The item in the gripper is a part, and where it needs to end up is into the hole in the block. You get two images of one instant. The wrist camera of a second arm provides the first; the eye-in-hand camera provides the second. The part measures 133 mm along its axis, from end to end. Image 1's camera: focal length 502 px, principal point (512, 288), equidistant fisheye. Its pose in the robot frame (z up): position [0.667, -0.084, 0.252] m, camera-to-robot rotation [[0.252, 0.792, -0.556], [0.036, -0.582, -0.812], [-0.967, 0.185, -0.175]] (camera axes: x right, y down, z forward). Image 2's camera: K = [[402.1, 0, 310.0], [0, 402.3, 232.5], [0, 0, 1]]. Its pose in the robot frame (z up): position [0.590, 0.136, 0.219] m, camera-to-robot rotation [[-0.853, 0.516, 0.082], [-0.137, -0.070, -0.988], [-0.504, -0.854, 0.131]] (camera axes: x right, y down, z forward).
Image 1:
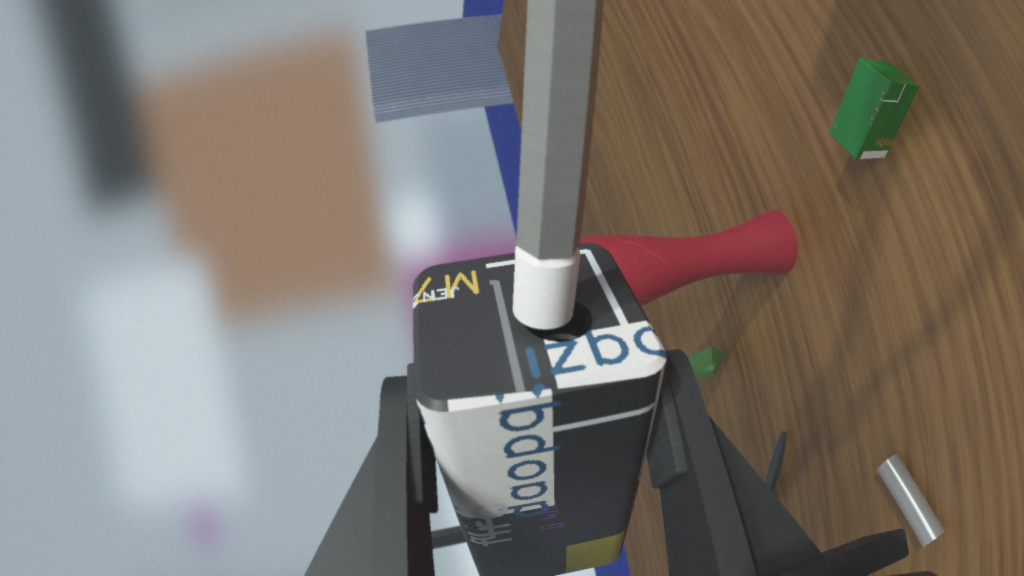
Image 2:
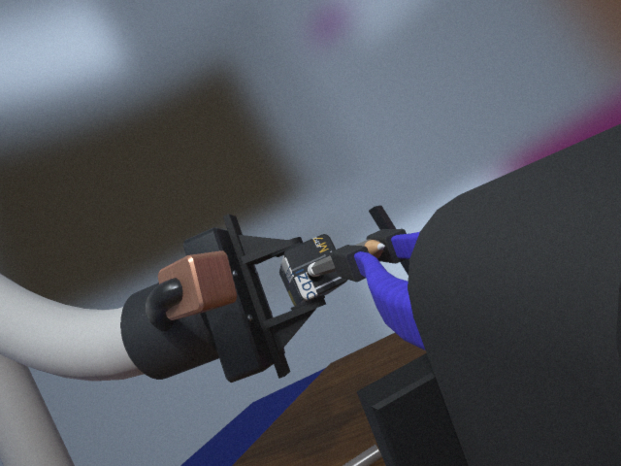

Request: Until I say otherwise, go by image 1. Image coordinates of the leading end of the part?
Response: (542, 315)
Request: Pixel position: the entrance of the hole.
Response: (560, 315)
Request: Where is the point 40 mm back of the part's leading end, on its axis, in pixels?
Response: (562, 68)
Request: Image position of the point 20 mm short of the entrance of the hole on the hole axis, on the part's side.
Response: (557, 210)
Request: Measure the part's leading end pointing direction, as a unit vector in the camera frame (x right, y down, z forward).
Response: [-0.04, 0.83, 0.56]
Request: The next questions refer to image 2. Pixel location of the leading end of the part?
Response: (314, 270)
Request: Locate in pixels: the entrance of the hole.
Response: (315, 273)
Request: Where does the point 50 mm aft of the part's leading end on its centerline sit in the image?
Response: (331, 263)
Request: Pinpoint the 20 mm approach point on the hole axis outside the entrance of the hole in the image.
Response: (319, 269)
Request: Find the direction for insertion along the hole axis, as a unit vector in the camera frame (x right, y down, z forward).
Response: [-0.12, 0.25, 0.96]
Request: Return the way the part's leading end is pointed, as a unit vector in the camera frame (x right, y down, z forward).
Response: [-0.20, 0.16, 0.97]
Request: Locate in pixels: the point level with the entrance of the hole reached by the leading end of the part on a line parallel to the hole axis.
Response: (313, 270)
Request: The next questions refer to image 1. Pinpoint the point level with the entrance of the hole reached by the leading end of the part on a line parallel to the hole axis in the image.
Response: (542, 317)
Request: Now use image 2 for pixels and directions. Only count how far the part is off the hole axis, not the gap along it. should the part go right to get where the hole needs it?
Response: yes
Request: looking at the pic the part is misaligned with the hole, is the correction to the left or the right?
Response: to the right
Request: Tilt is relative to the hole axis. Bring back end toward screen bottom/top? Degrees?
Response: Toward screen top, 5°
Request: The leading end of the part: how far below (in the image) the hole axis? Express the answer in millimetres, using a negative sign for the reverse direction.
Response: -2.8
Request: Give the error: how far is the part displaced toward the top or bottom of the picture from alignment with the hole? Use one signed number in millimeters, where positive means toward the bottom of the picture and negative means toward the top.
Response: -2.8 mm
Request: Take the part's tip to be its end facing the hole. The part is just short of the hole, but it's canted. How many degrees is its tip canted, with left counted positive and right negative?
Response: +5°
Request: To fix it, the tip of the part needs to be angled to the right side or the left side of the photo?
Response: It needs to be angled to the right side.
